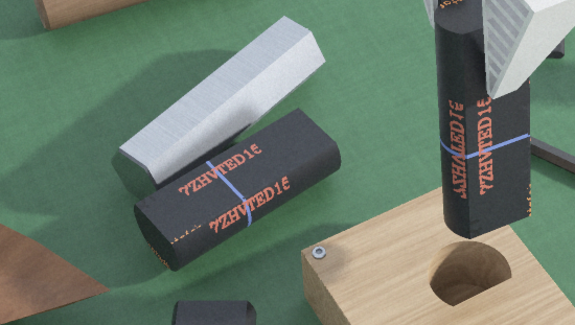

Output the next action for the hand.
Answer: Swing the gripped piece's upper end 6 deg right and 17 deg toward the camera, pivoting on its leading end. Move the gripped piece 4.9 mm left and 3.6 mm toward the camera. Then guide it straight in.

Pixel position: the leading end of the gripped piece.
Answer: (487, 215)

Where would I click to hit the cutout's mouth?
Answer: (469, 274)

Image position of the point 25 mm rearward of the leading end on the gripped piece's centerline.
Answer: (485, 161)

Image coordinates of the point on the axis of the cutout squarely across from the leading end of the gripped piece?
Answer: (473, 221)

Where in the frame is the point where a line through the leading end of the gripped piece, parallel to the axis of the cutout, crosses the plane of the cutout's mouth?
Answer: (482, 268)

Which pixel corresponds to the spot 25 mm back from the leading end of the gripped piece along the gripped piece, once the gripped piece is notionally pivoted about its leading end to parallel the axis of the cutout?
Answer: (491, 174)
